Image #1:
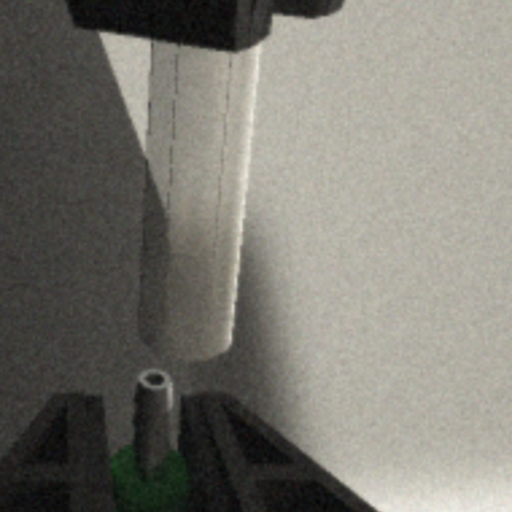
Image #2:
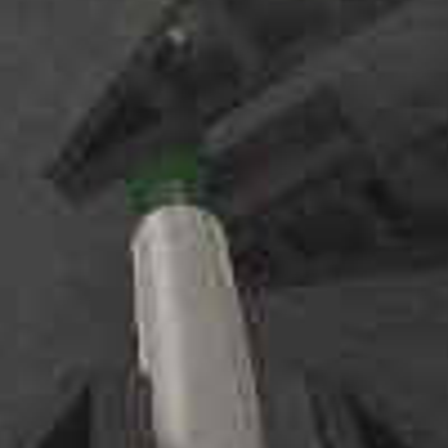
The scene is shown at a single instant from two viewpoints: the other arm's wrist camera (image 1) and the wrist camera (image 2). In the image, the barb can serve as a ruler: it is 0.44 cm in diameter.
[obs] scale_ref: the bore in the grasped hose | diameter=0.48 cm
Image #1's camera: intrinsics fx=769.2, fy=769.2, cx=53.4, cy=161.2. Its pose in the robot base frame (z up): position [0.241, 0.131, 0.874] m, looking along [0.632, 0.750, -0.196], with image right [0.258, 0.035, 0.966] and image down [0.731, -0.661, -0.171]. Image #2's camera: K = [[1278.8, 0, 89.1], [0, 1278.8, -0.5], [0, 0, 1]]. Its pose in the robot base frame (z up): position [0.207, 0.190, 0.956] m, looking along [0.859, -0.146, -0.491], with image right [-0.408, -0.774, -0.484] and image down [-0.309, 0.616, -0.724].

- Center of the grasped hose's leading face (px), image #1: (184, 335)
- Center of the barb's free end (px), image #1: (154, 379)
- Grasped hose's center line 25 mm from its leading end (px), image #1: (200, 105)
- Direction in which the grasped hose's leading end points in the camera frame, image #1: [0.00, 0.93, 0.37]
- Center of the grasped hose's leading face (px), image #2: (179, 244)
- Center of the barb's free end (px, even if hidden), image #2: (174, 237)
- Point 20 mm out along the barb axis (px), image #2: (187, 344)
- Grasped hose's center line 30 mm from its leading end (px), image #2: (203, 432)
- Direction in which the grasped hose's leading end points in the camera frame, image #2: [0.00, -0.32, 0.95]
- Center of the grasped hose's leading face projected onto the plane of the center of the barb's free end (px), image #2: (175, 212)
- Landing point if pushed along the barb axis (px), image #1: (180, 389)
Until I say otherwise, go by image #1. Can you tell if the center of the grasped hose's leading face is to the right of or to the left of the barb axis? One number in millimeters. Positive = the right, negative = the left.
2.8
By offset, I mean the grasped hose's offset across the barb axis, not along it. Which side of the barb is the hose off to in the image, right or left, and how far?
Right, 2.8 mm
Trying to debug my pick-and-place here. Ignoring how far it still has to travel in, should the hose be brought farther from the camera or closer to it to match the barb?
Farther
